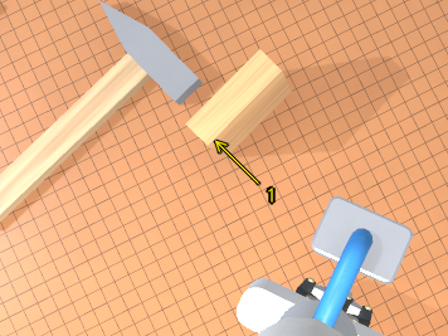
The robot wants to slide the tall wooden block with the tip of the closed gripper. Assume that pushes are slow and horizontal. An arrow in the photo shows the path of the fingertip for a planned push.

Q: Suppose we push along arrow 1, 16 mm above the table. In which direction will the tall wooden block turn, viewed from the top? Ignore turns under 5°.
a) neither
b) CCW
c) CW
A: c
